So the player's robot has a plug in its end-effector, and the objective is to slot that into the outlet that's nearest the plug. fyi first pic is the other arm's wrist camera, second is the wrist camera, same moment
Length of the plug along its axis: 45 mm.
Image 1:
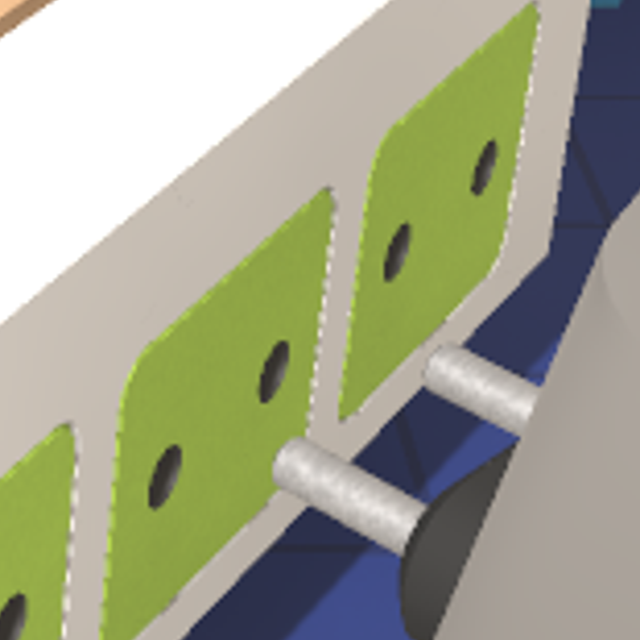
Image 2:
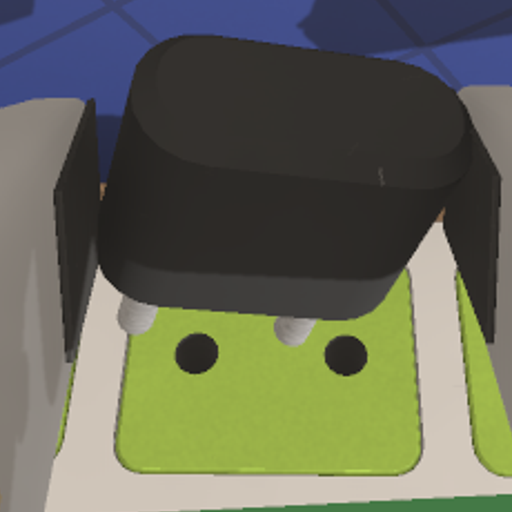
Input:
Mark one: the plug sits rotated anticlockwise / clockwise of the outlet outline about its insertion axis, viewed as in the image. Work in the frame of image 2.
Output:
anticlockwise
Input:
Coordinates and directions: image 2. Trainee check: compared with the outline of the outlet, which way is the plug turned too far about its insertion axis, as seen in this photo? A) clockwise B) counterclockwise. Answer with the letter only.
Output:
B
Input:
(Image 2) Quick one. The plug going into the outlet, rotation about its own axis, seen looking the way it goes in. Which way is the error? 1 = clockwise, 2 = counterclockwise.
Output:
2
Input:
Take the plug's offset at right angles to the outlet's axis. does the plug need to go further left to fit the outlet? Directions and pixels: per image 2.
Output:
no
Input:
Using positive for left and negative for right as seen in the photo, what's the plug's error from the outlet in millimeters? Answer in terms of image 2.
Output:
+7.0 mm
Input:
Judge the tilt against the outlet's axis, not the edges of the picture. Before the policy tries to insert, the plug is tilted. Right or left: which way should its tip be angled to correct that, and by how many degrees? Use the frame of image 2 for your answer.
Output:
Right, 14.0 degrees
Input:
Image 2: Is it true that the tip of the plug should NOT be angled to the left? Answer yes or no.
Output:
yes
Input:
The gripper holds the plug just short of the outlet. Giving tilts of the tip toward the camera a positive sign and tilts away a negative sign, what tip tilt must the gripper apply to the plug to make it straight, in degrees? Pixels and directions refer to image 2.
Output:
+1.8°
